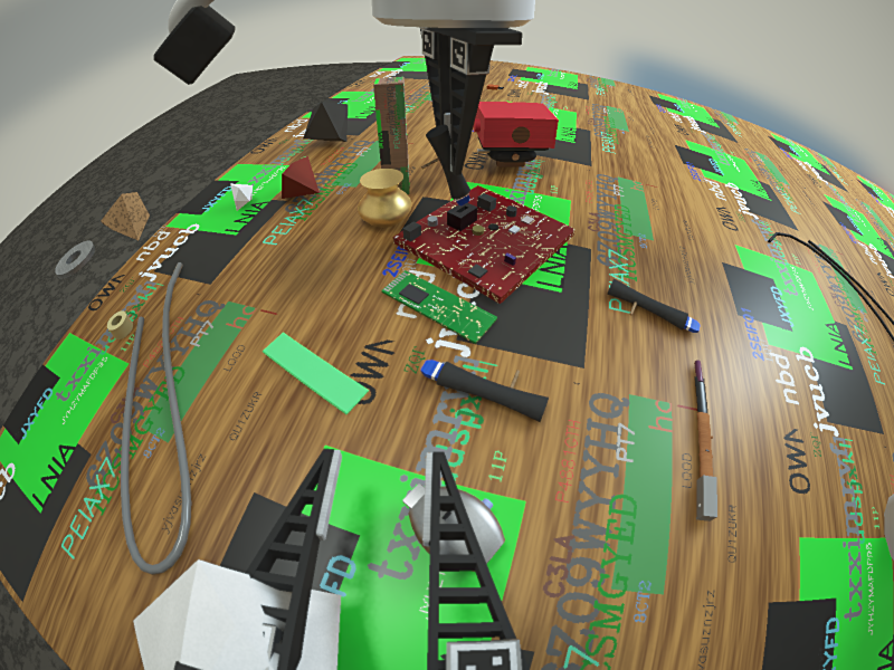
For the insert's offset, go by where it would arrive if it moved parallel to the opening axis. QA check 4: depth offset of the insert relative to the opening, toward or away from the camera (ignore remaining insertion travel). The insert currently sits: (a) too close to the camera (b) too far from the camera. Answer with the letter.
a
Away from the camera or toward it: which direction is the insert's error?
Toward the camera.
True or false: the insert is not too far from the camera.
True
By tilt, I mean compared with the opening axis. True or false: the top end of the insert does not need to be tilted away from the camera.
False
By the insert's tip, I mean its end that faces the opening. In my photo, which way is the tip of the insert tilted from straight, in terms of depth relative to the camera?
Away from the camera
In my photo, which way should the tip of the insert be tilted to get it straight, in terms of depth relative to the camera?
Toward the camera
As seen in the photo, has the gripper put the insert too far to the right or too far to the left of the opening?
It has put it too far to the right.
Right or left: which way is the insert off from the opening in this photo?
It's off to the right.
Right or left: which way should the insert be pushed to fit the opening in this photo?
It should be pushed to the left.
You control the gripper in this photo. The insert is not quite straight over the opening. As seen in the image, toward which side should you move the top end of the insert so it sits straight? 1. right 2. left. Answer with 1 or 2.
1
